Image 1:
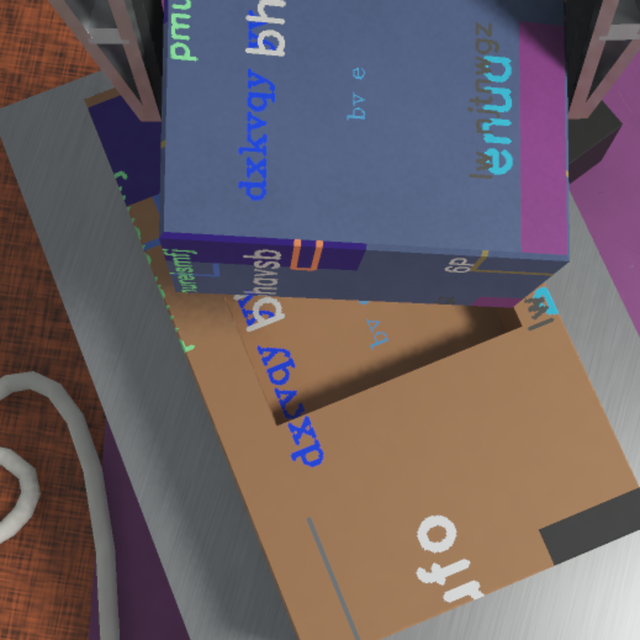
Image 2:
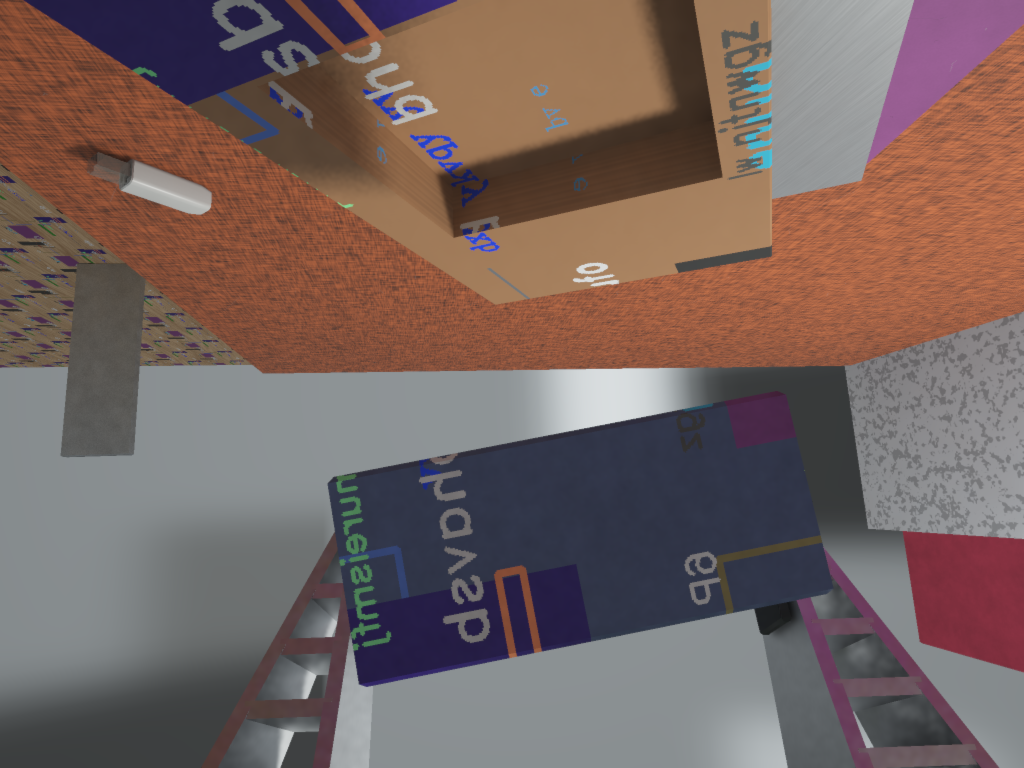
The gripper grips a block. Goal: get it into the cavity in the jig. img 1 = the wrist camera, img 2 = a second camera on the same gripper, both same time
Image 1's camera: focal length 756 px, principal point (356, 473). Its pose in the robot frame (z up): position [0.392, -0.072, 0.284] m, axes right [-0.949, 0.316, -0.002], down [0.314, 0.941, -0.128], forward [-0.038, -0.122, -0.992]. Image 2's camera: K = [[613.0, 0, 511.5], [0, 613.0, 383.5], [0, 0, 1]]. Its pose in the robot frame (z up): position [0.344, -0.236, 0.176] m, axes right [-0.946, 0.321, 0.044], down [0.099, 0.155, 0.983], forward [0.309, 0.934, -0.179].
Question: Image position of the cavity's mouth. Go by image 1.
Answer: (349, 258)

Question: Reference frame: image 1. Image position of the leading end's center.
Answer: (349, 137)

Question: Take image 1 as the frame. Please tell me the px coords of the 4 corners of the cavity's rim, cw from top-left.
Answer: (180, 191), (418, 99), (522, 326), (276, 426)

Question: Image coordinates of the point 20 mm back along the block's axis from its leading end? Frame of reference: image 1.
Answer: (369, 65)

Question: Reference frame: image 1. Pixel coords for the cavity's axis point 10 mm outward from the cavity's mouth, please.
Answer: (349, 239)

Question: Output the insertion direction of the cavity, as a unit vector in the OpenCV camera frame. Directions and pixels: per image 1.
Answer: [0.00, 0.13, 0.99]

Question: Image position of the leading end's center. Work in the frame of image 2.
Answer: (544, 439)

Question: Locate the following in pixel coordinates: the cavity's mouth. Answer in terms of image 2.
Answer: (525, 139)

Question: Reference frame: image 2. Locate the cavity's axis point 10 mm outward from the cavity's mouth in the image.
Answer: (528, 192)

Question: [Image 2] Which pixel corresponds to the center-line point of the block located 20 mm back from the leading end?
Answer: (569, 563)

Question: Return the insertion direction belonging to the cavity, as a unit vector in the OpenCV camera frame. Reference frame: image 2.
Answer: [-0.04, -0.98, 0.18]

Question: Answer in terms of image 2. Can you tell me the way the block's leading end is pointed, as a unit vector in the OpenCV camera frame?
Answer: [-0.19, -0.98, 0.11]

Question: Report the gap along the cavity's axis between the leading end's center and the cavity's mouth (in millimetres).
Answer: 52.4 mm

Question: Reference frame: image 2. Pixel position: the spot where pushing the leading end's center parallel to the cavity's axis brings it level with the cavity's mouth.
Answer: (529, 144)

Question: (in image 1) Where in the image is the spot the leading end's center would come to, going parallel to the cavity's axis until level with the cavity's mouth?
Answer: (352, 265)

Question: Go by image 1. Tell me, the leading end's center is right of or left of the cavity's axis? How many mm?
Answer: right, 0.6 mm

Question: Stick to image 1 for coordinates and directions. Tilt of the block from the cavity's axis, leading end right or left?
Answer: left

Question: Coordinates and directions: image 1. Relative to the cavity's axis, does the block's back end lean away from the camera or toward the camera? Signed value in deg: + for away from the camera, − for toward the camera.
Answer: -4

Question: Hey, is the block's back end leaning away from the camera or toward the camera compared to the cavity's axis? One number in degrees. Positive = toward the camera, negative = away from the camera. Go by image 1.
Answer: 4

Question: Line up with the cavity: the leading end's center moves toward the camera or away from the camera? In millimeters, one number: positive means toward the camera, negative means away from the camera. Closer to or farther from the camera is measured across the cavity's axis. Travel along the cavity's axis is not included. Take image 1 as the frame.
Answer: -1.7

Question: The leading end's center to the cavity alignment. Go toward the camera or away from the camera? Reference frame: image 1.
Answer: away

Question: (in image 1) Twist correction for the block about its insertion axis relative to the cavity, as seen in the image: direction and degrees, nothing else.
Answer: counterclockwise 22°

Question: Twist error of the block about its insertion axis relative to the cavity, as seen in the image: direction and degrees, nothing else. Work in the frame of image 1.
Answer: clockwise 22°

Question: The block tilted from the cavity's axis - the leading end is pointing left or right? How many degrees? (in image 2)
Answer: left, 8 deg

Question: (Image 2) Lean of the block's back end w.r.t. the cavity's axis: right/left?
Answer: right
